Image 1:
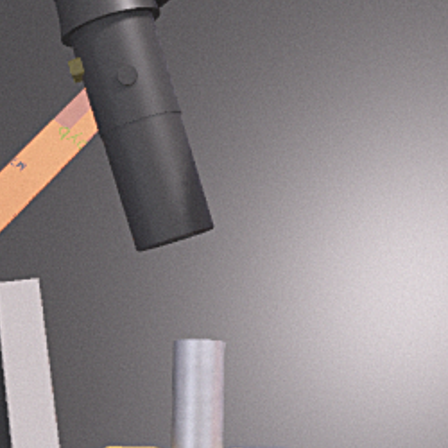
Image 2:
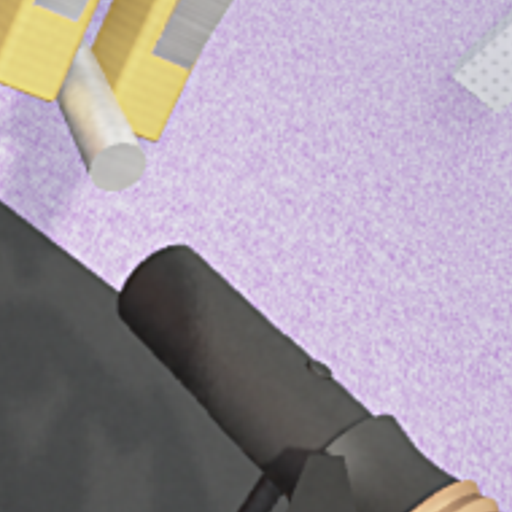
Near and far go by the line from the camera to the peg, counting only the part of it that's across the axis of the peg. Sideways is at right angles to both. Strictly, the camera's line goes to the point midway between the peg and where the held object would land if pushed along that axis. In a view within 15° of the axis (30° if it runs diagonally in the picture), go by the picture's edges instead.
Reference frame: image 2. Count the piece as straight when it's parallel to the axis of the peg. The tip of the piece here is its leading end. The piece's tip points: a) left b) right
a

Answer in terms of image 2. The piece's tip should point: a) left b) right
b

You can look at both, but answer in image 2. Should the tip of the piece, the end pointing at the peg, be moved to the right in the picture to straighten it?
Yes

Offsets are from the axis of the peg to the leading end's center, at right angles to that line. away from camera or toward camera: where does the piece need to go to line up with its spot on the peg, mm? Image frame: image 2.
toward camera, 6.4 mm

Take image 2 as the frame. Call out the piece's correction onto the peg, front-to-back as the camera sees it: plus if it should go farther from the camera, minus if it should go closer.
-6.4 mm

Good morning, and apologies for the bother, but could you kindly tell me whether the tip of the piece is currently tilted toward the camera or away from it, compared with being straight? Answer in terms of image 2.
Toward
